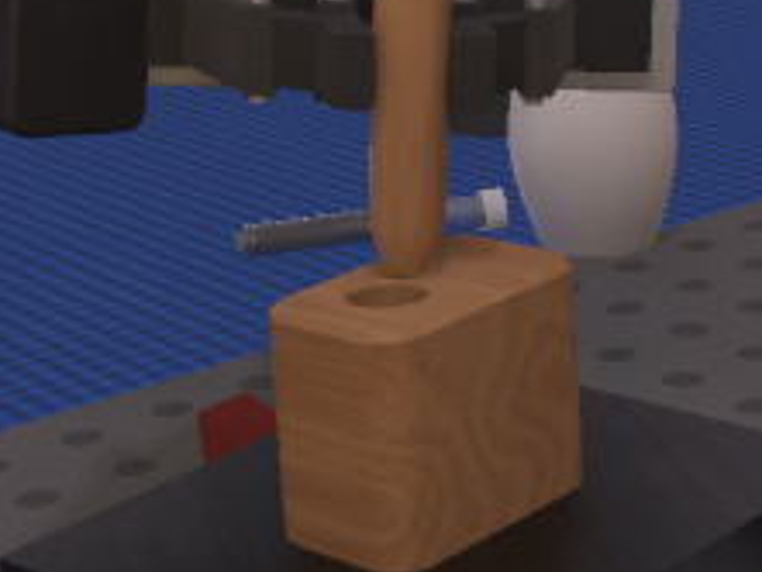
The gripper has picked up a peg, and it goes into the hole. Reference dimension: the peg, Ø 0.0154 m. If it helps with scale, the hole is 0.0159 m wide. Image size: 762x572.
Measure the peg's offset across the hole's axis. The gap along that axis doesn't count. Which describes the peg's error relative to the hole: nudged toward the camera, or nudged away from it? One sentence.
It's nudged away from the camera.

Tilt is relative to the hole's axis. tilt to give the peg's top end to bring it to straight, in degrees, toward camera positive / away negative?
+4°

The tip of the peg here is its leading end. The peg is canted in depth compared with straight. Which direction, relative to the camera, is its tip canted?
Toward the camera

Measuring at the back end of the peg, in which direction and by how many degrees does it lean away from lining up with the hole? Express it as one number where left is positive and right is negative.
-5°

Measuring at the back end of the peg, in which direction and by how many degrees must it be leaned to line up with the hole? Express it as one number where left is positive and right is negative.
+5°

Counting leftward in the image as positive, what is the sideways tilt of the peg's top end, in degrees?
-5°

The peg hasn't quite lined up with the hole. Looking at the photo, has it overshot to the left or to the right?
It has overshot to the right.

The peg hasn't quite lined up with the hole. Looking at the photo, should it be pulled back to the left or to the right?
It should be pulled back to the left.

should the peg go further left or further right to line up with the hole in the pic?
further left
